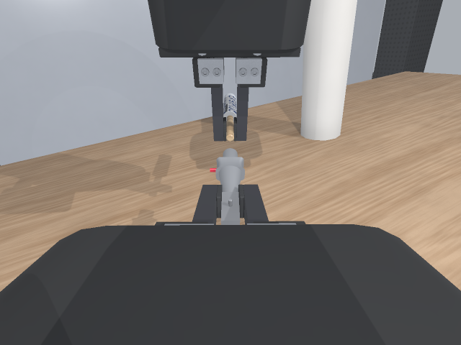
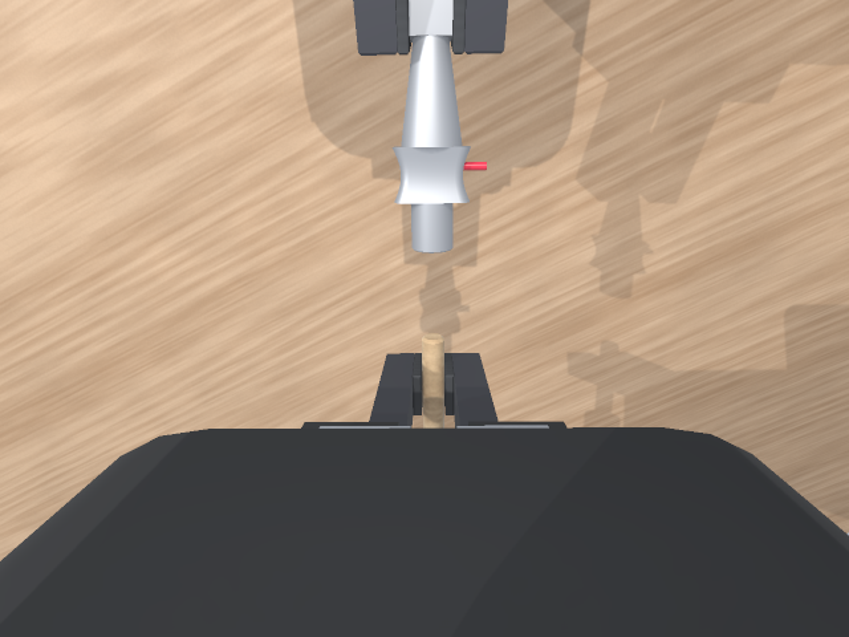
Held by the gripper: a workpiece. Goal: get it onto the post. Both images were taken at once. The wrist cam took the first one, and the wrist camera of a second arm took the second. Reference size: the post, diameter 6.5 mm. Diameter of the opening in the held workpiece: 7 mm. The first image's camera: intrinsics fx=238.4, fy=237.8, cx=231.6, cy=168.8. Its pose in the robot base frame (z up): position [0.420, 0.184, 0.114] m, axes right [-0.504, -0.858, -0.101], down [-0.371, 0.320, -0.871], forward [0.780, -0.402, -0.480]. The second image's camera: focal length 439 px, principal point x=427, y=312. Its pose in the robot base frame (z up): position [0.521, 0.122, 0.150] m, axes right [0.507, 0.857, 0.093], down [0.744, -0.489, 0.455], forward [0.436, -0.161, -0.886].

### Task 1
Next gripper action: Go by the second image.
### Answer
It's lined up and straight, so slide it straight on.
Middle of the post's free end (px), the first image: x=230, y=138
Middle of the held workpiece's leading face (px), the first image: x=230, y=154
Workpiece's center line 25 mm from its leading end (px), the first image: x=230, y=174
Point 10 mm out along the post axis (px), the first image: x=230, y=144
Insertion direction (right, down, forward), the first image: [-0.01, -0.56, 0.83]
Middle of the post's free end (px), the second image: x=432, y=336
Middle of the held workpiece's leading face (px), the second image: x=432, y=248
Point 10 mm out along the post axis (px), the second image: x=432, y=303
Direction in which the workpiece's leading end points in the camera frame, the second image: [0.01, 0.93, 0.37]
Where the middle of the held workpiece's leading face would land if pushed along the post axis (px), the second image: x=432, y=336
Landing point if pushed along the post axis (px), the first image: x=230, y=138
